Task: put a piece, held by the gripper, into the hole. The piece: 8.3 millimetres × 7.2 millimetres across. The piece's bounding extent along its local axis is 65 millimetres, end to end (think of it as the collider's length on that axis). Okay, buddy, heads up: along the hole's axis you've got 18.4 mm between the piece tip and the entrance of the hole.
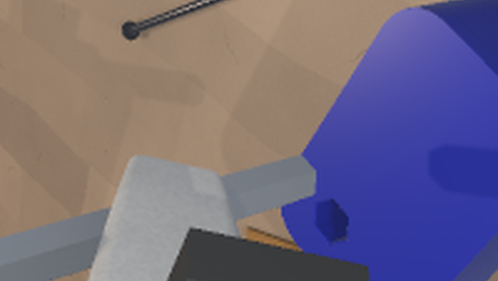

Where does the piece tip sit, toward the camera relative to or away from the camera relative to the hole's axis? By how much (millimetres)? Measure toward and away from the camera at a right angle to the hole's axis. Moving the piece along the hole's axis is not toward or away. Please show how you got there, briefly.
Tip at (299, 177), hole at (330, 221)
Gap along the axis ≈ 18.4 mm
Pushed straight in, it lands at (366, 153)
Its miss has a component of 57.9 px toward the camera
Scale that way ≈ 3.77 px/mm
Offset = 57.9 / 3.77 = 15.4 mm
=> toward, 15.4 mm

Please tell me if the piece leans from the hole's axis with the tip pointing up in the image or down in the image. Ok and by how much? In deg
down, 2°

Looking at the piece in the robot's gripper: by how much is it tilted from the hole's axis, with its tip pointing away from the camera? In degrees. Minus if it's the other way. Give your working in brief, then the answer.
If it were straight, the piece would be seen about 46° from end-on
It's seen about 42° from end-on
Its rear end leans 46 - 42 = 4° toward the camera, so its tip points away from the camera
=> 4

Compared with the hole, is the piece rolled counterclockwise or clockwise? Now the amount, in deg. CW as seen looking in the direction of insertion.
counterclockwise, 4°
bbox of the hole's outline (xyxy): [314, 200, 347, 243]
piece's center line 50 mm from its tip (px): (62, 249)
